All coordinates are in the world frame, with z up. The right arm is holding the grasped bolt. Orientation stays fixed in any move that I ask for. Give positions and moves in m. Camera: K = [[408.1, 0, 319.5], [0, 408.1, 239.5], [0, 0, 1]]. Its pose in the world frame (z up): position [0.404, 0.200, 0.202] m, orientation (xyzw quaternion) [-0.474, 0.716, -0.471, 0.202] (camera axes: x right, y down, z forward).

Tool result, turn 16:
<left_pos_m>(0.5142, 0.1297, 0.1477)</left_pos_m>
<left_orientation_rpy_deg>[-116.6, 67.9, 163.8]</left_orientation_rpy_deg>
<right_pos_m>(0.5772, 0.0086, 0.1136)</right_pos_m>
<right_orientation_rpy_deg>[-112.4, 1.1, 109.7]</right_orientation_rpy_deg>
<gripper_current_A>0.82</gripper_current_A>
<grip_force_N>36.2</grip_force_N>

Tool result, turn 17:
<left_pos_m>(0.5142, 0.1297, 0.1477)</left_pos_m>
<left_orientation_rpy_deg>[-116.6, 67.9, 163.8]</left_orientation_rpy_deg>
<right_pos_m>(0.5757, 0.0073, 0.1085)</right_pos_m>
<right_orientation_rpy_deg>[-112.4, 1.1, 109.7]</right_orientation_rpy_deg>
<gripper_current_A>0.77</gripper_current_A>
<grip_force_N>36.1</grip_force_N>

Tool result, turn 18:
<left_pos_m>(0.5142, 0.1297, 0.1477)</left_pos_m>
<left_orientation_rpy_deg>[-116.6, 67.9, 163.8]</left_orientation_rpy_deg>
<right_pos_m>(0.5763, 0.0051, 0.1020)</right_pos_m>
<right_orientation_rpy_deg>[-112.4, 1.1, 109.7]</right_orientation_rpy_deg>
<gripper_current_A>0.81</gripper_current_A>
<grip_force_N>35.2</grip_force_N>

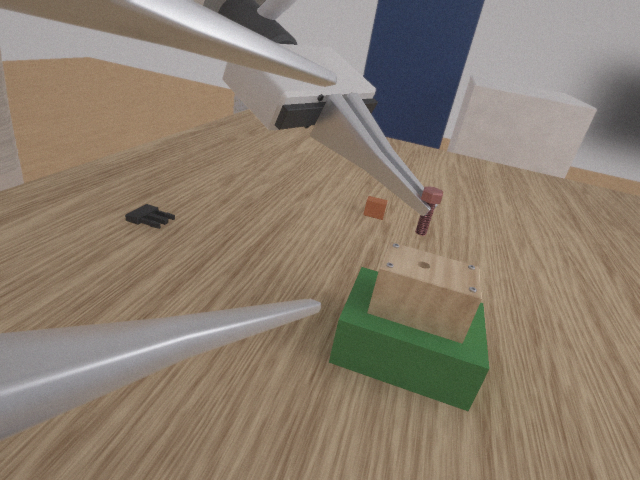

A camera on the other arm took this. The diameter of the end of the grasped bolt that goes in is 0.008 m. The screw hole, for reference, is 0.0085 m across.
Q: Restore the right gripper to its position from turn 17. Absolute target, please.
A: (0.5757, 0.0073, 0.1085)
